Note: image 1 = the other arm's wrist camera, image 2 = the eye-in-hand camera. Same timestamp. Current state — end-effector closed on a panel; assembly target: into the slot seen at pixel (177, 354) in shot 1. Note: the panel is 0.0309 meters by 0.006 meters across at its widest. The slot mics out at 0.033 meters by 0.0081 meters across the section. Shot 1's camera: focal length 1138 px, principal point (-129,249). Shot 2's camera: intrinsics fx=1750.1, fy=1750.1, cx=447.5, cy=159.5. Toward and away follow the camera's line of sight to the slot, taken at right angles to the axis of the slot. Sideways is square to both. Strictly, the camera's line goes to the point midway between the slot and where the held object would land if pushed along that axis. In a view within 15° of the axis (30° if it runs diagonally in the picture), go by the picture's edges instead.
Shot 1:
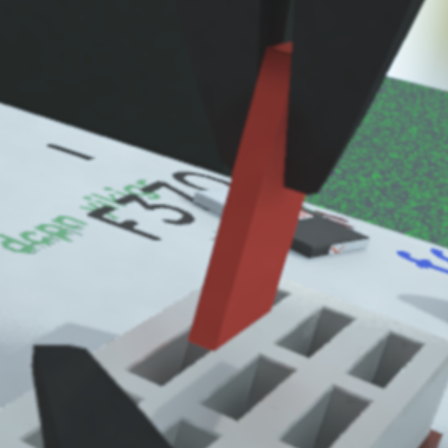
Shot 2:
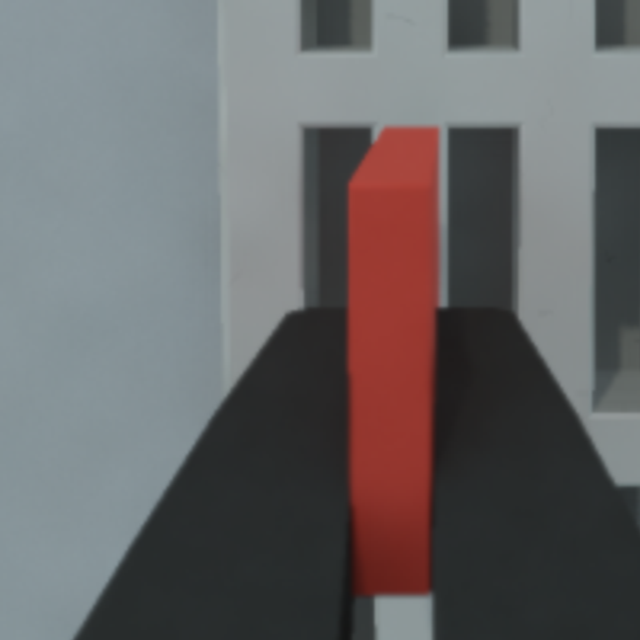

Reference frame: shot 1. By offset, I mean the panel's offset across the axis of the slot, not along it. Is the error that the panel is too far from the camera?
No

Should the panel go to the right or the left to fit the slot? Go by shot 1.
It should go to the left.

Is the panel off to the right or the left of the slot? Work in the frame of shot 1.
It's off to the right.
